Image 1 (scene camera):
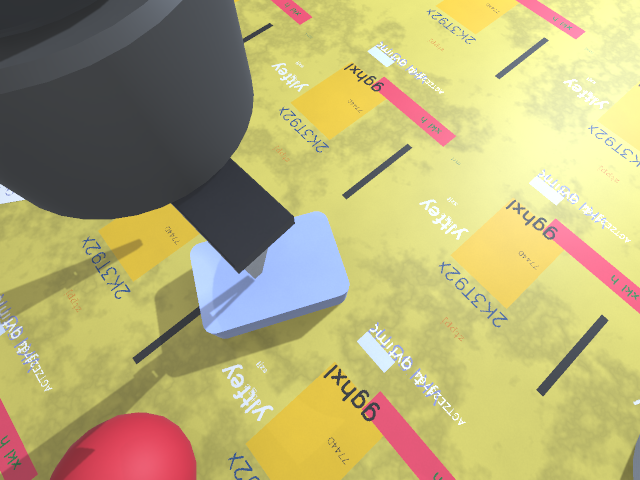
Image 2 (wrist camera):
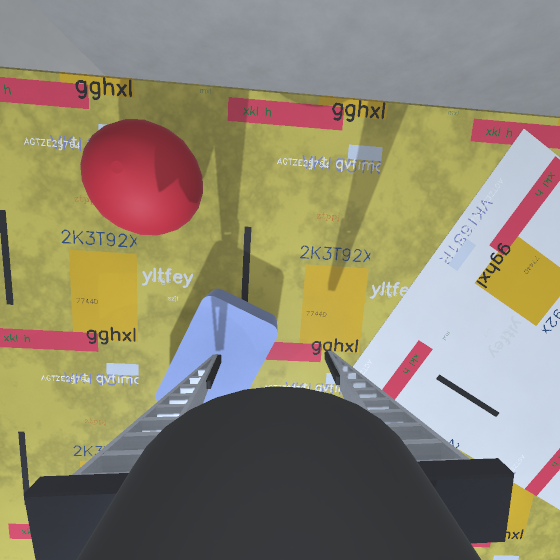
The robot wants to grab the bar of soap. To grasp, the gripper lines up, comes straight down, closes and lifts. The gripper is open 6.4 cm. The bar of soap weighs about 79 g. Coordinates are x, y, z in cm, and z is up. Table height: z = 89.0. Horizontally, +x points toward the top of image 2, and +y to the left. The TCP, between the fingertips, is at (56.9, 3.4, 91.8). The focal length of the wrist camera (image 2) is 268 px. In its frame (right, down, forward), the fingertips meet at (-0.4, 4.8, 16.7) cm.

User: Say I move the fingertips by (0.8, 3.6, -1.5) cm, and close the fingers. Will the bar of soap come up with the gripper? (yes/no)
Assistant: no

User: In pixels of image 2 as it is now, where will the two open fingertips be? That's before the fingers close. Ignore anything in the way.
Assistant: (170, 337) and (266, 335)

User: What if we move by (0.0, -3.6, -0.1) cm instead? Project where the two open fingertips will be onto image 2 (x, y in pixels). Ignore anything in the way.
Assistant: (280, 356) and (381, 353)
